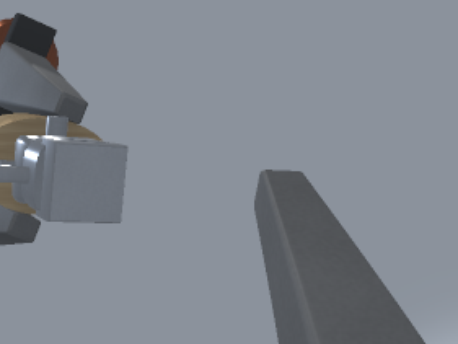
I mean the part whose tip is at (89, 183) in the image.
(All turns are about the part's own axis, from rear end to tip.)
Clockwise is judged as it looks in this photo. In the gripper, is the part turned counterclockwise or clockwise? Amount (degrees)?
counterclockwise, 17.8 degrees

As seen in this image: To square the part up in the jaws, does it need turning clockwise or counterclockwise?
clockwise

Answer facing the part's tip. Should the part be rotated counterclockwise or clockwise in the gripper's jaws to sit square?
clockwise

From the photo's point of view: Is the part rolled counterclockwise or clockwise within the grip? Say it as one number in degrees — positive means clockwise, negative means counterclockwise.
-17.8
